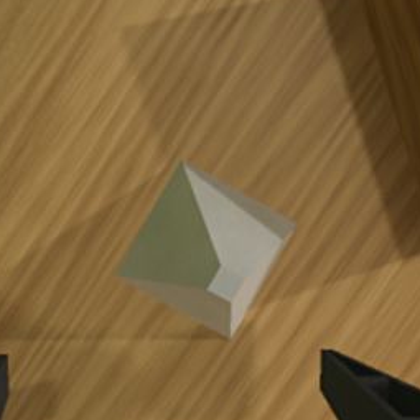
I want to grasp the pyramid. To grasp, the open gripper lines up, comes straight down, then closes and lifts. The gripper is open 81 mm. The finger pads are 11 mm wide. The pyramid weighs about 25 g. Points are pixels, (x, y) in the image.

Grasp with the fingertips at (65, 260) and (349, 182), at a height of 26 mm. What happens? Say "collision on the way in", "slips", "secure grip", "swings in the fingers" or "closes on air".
slips
